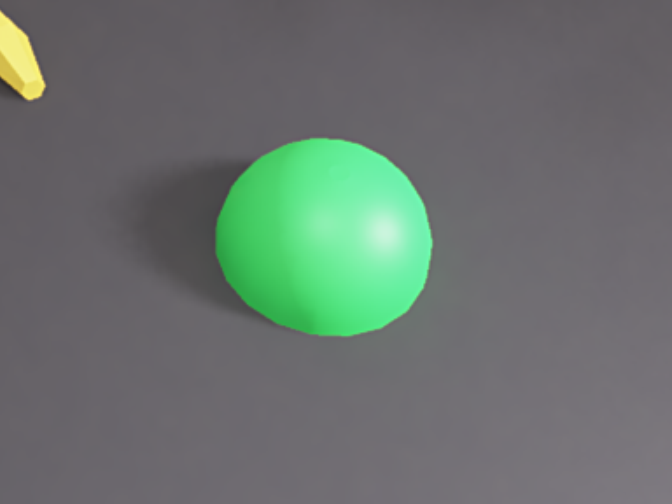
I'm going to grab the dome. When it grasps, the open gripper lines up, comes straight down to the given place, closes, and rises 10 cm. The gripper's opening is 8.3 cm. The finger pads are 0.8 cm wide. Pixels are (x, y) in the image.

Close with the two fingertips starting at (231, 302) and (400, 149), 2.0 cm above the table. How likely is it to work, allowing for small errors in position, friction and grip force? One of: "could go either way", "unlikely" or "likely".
could go either way
